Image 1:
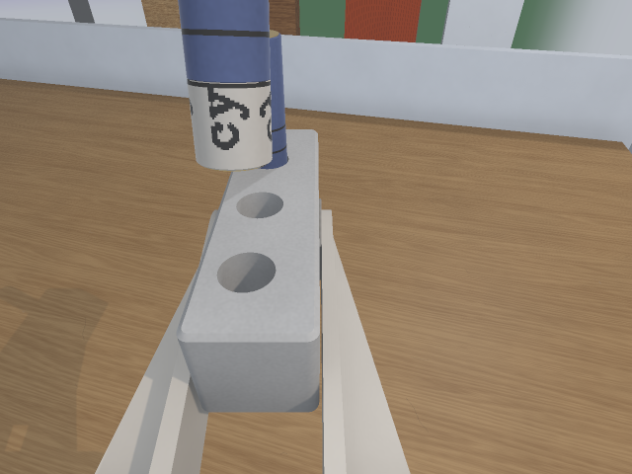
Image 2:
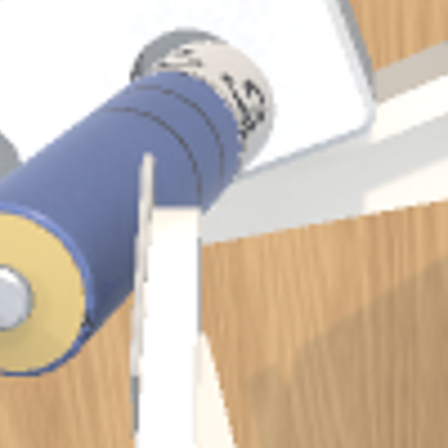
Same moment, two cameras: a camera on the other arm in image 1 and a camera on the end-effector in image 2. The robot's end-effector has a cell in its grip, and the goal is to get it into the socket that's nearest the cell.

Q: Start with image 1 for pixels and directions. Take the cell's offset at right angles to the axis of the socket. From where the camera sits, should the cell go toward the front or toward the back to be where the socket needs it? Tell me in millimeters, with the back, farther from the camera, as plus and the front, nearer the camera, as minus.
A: +5.3 mm
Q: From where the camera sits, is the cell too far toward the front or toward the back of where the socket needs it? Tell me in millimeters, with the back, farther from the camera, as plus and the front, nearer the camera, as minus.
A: -5.3 mm
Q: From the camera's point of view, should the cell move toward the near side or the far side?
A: Toward the far side.
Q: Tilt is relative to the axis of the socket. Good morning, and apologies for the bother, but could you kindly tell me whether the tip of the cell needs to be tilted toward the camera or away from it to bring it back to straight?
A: Away
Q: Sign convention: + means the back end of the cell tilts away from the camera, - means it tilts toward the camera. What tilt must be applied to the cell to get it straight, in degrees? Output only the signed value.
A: -11
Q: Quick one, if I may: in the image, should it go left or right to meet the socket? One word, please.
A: left
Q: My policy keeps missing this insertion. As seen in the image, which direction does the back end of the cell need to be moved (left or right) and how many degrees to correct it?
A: Left, 4 degrees
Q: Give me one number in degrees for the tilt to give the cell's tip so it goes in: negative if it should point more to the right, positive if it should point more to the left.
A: -4°
